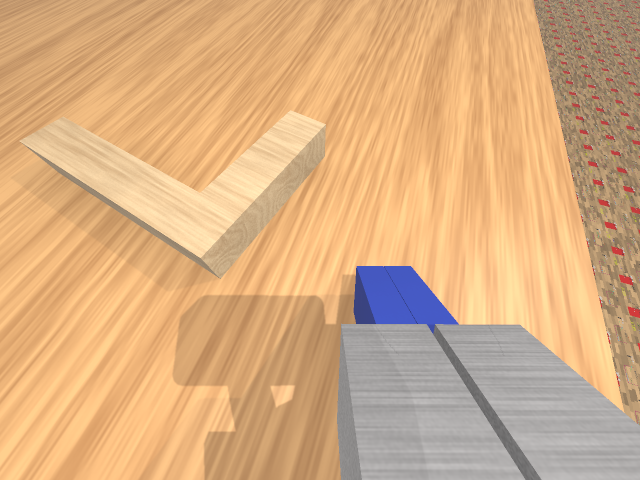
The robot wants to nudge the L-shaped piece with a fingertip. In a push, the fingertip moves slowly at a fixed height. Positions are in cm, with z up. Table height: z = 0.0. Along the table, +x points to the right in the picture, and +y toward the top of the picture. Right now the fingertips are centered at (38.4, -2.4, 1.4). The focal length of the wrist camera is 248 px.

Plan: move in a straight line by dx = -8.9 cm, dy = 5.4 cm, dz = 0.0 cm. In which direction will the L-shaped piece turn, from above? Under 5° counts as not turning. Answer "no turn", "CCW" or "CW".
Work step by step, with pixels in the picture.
The push goes from (380, 287) to (214, 195).
In the picture, it goes mostly left.
The center of mass is at (186, 183).
The push's line passes through the center of mass.
Pushing left, through the center of mass, slides it with almost no turn.
Answer: no turn

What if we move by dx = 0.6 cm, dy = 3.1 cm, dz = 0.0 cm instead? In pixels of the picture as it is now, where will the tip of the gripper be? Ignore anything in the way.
(384, 231)

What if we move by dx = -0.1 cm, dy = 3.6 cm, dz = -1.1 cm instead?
(367, 234)

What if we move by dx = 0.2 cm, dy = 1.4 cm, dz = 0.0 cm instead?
(380, 260)
